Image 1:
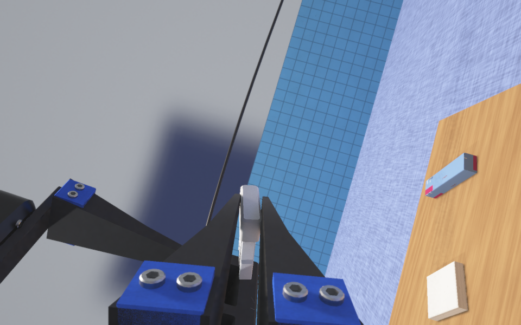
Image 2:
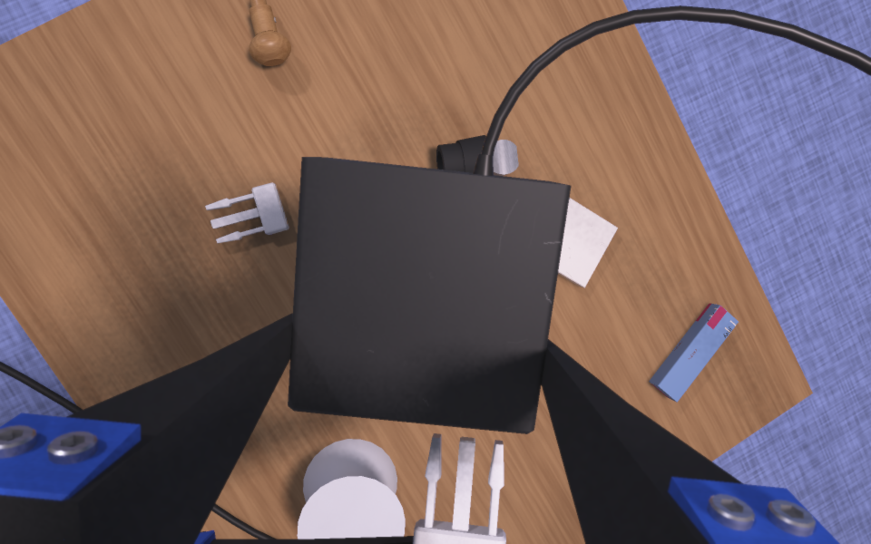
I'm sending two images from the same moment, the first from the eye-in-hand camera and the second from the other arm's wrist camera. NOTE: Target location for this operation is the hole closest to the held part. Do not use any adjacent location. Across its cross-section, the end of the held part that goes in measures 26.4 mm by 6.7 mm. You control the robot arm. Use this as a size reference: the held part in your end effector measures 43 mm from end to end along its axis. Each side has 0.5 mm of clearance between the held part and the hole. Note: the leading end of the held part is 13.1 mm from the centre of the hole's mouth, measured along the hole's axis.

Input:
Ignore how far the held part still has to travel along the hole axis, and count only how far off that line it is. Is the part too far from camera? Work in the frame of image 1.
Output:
Yes

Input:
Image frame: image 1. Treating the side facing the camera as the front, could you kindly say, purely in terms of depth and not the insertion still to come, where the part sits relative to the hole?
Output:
Behind it

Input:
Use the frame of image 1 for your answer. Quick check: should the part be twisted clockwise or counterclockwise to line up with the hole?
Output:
clockwise

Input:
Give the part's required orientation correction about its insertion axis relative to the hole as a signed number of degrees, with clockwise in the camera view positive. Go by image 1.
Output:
6°

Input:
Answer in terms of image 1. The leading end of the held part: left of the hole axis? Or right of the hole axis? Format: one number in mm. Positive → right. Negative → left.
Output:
0.4

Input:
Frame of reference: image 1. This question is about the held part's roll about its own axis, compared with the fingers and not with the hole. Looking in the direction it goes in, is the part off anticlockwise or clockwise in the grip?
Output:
anticlockwise

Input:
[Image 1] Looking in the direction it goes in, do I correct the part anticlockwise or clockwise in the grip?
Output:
clockwise

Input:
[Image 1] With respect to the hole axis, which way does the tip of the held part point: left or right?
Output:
right

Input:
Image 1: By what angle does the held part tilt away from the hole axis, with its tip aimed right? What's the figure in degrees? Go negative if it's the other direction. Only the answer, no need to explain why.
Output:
15
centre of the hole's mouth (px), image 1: (232, 284)
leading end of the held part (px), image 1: (244, 262)
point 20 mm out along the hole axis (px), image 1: (244, 261)
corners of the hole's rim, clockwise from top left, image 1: (229, 263), (241, 267), (236, 306), (223, 303)
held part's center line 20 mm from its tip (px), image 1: (247, 236)
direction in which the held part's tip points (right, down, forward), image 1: [-0.09, 0.86, 0.50]
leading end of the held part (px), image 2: (467, 439)
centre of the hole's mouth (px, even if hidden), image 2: (455, 403)
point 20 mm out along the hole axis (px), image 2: (449, 459)
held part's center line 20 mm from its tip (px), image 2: (462, 499)
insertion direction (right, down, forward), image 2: [0.10, -0.97, -0.20]
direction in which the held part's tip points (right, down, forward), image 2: [0.09, -0.99, 0.08]
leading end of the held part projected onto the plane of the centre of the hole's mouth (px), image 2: (472, 402)
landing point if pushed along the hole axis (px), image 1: (237, 277)

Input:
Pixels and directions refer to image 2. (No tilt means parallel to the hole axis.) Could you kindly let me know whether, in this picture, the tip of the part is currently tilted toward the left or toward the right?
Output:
The tip is tilted toward the left.

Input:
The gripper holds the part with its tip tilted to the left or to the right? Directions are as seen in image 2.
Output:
The tip is tilted to the left.

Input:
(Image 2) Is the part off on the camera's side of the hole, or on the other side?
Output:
the other side

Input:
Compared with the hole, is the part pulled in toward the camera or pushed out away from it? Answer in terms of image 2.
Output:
Pushed out
